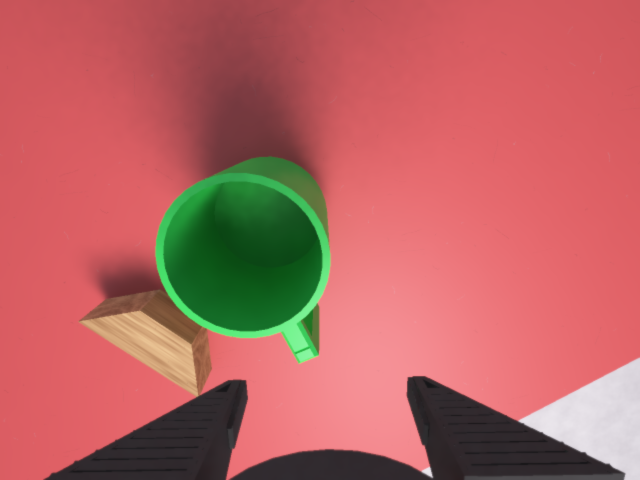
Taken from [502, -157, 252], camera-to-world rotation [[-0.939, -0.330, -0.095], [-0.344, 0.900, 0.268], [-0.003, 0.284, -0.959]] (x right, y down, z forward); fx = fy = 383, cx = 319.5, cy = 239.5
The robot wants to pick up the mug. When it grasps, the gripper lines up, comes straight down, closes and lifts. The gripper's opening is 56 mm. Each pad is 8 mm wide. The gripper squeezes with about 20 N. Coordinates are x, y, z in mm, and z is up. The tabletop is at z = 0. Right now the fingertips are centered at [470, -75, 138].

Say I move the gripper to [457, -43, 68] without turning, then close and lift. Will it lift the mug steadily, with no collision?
No.

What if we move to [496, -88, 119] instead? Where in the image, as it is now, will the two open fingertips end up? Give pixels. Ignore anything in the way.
[201, 310] and [348, 306]
